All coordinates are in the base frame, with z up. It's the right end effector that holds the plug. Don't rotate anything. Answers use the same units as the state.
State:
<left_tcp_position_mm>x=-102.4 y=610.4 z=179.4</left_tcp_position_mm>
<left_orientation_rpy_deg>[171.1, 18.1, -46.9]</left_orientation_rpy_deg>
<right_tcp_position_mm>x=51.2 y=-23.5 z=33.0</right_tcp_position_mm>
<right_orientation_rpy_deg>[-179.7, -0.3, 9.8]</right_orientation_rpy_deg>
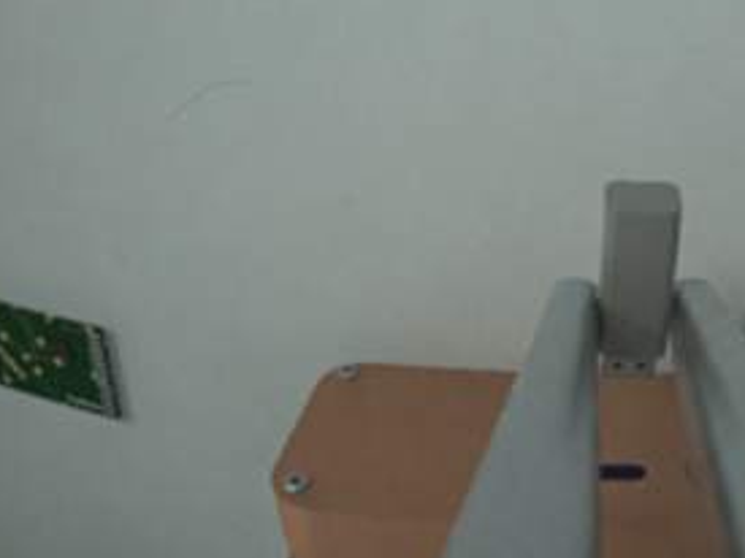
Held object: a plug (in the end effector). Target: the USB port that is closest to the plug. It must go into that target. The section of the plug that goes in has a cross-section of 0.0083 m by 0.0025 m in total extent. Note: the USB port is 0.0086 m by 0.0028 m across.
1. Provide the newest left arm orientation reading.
[171.1, 18.1, -46.9]
